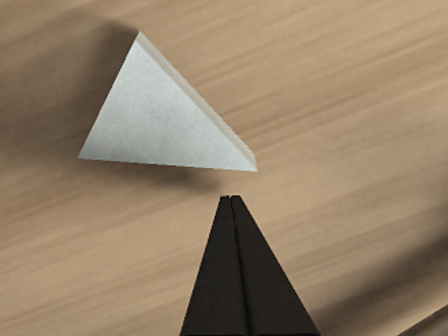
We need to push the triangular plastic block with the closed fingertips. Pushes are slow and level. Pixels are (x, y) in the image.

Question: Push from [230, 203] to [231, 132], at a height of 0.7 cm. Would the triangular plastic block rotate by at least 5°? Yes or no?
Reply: Yes

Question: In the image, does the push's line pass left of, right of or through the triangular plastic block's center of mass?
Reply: Right of it

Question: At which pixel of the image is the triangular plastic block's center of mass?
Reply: [159, 117]

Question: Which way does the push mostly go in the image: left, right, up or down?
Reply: up
